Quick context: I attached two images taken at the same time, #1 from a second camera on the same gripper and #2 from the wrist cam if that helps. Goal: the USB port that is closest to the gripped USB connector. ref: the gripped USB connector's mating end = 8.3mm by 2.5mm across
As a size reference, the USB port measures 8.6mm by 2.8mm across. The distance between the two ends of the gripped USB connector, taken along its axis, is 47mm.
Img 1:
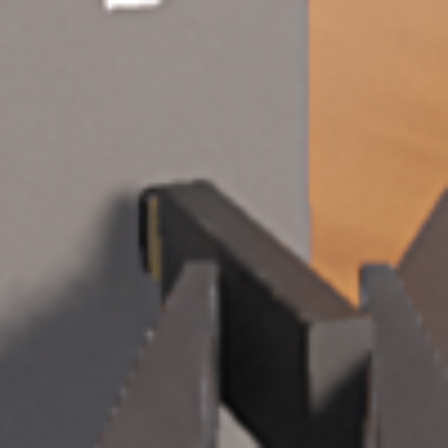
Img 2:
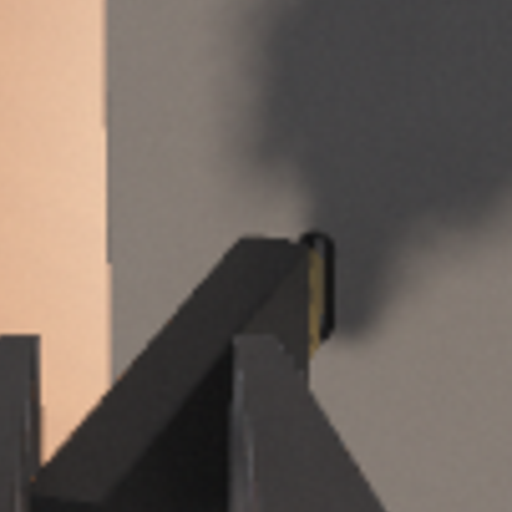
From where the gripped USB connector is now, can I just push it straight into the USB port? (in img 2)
Yes. It's lined up and straight, so guide it straight in.

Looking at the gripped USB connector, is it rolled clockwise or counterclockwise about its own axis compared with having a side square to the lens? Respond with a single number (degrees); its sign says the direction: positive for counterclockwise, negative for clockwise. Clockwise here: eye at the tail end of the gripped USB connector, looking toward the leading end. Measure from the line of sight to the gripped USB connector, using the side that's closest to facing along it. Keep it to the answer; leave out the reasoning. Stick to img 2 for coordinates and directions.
33
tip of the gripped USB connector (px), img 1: (162, 238)
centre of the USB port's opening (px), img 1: (153, 230)
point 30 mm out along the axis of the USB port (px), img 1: (255, 330)
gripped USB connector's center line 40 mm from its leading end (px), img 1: (308, 381)
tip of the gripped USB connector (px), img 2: (304, 300)
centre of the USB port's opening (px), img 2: (315, 287)
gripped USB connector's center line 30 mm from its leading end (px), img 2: (165, 484)
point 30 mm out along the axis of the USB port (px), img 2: (181, 466)
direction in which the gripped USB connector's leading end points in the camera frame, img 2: [0.33, -0.42, 0.84]
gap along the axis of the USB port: 3 mm
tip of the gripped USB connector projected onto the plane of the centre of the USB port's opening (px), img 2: (314, 287)
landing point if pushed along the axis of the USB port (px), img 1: (154, 230)
